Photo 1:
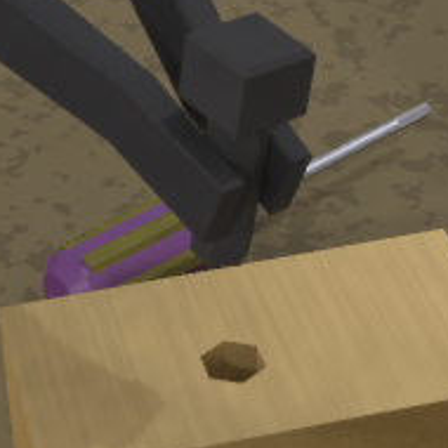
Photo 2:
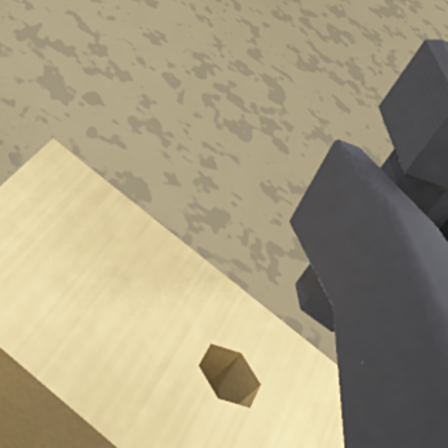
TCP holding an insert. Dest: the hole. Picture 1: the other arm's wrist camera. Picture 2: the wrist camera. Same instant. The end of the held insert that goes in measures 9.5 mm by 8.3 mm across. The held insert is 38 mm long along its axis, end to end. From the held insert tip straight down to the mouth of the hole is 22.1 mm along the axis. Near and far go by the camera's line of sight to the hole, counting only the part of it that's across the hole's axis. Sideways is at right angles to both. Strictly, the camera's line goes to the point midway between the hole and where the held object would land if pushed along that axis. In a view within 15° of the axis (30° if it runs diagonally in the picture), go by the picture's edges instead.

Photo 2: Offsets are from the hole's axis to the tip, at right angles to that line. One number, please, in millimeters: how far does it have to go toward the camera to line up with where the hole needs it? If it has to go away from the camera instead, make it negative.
-0.8 mm

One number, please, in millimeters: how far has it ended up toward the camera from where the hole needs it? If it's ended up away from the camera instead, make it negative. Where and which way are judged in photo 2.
+0.8 mm

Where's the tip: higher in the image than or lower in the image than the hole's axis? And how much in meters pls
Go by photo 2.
Lower, 0.0016 m

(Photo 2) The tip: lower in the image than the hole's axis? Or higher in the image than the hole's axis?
Lower

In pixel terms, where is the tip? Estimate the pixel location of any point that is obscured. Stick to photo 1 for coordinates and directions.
(220, 249)

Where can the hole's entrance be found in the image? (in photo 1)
(233, 361)

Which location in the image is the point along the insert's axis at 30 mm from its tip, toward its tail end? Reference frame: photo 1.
(244, 86)

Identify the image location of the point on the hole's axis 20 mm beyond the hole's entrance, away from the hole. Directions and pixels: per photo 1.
(230, 263)

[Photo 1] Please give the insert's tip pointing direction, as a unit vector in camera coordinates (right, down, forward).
[-0.09, 0.81, 0.58]

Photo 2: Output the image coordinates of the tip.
(325, 305)

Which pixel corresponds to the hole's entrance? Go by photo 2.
(230, 375)

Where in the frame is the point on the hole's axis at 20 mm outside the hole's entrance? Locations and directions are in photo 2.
(309, 302)

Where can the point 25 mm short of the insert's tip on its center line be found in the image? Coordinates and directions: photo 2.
(432, 168)

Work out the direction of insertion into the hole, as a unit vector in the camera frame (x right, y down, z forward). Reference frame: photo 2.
[-0.40, 0.67, 0.63]

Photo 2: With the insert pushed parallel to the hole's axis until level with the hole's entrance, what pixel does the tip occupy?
(234, 386)

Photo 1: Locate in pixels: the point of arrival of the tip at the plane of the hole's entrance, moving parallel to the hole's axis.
(223, 358)

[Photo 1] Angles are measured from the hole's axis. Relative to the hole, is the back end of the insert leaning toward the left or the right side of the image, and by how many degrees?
Toward the right side, 8 degrees

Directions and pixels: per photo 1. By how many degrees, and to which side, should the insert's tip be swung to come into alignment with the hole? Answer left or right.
8 degrees, right
